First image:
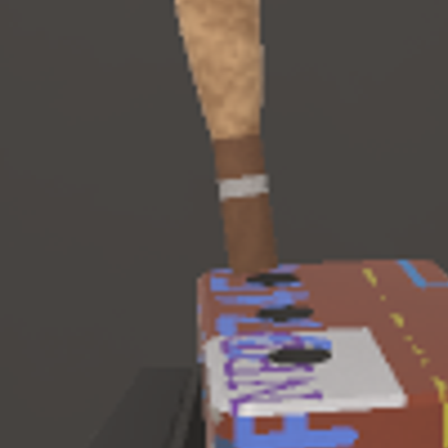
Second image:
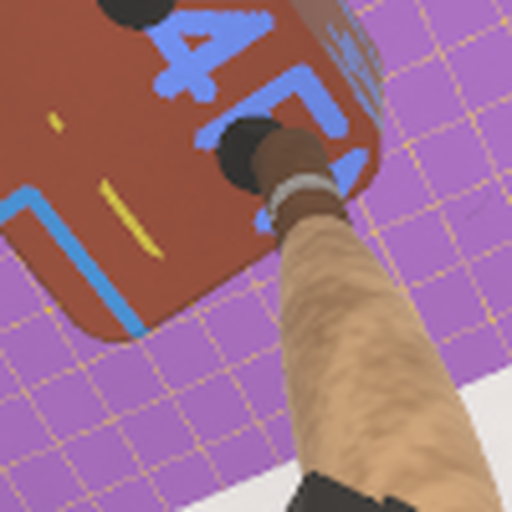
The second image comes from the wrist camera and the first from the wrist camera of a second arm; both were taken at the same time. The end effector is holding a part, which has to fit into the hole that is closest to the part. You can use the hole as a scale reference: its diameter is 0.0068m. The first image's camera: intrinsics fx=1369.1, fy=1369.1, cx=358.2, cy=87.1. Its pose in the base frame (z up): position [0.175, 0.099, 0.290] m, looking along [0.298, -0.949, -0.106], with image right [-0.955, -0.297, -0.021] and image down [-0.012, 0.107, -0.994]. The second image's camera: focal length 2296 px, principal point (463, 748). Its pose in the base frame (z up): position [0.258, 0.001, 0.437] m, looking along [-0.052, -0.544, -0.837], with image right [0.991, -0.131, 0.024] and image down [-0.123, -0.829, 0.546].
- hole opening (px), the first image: (272, 279)
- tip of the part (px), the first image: (254, 271)
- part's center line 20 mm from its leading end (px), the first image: (233, 116)
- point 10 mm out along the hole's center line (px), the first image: (270, 201)
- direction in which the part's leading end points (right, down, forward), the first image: [0.14, 0.99, -0.05]
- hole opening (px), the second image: (256, 154)
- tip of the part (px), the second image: (289, 160)
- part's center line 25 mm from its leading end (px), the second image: (335, 297)
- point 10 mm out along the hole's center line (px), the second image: (250, 195)
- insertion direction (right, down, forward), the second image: [-0.02, -0.55, 0.84]
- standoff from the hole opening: 0.7 mm
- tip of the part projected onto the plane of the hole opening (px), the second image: (289, 157)
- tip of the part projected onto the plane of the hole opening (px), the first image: (254, 276)
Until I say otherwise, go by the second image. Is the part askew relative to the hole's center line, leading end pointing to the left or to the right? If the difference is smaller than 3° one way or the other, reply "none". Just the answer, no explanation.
left
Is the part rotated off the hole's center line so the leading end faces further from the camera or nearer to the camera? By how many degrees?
3° nearer
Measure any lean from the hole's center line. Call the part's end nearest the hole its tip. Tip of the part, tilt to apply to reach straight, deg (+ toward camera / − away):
-3°
